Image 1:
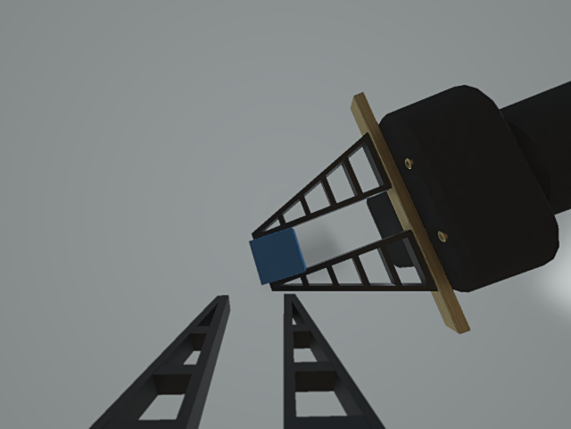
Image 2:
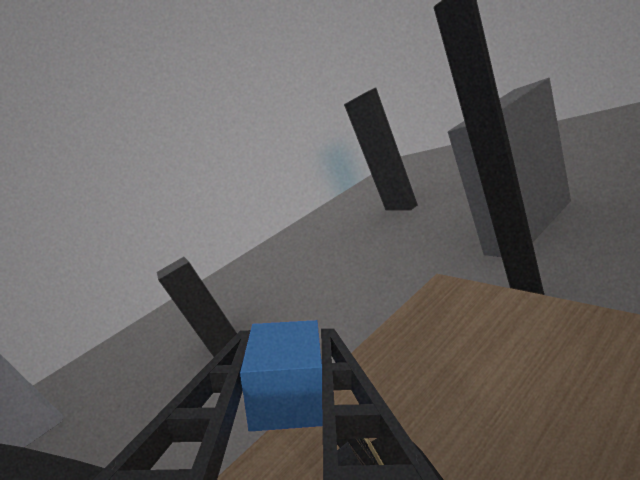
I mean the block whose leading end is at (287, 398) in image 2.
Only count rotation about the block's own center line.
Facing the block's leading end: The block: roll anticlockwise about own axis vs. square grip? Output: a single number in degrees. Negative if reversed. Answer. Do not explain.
-3
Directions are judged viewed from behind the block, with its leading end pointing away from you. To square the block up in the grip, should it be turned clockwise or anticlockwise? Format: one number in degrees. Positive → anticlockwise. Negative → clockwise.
-3
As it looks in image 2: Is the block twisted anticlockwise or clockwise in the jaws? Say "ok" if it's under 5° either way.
ok
